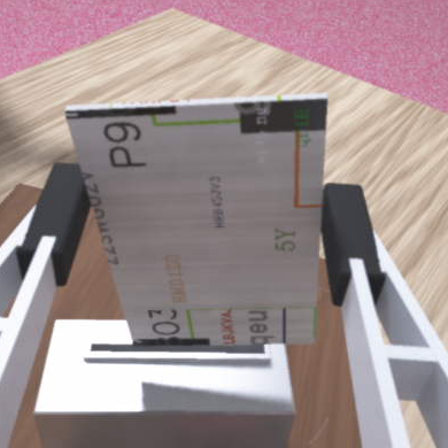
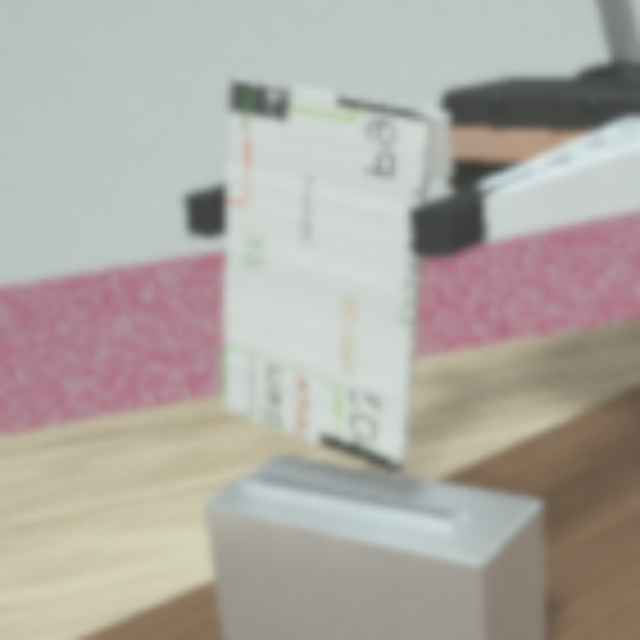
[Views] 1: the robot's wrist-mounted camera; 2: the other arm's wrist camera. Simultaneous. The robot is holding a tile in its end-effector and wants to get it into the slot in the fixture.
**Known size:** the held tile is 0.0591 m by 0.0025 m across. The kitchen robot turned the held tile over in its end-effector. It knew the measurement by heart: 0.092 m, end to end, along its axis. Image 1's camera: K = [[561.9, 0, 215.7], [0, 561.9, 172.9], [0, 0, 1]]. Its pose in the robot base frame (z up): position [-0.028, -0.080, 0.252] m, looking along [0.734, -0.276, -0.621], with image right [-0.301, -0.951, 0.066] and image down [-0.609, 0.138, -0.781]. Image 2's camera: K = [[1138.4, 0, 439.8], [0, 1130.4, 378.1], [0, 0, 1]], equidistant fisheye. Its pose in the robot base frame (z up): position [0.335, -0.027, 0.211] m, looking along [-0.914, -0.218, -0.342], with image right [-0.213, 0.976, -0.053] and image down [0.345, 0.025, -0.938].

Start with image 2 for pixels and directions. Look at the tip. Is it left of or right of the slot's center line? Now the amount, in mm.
8.6 mm left

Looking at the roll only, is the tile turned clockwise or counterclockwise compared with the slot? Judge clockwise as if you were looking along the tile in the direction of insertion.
clockwise

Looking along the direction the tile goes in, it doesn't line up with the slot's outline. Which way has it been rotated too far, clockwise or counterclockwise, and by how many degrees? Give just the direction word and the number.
clockwise 3.9

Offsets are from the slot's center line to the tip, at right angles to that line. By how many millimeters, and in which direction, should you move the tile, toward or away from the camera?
12.6 mm toward the camera

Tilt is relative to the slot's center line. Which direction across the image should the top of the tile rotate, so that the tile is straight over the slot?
Left

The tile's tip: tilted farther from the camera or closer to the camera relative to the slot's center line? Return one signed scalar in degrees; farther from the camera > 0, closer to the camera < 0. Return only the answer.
4.4

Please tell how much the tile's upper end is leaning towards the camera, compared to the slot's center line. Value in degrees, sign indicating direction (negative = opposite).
4.4
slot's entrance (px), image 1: (178, 348)
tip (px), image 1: (222, 342)
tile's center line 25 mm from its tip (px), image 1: (216, 293)
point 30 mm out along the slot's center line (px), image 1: (180, 291)
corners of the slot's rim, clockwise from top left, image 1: (90, 342), (264, 344), (265, 353), (89, 352)
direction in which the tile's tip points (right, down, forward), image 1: [0.08, 0.77, 0.63]
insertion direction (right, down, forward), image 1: [-0.07, 0.78, 0.62]
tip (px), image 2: (310, 439)
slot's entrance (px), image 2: (349, 495)
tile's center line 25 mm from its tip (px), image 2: (313, 352)
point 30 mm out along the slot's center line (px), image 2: (339, 387)
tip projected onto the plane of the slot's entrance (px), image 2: (314, 478)
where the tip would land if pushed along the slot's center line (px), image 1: (220, 362)

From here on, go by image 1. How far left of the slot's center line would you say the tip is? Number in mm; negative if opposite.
-14.7
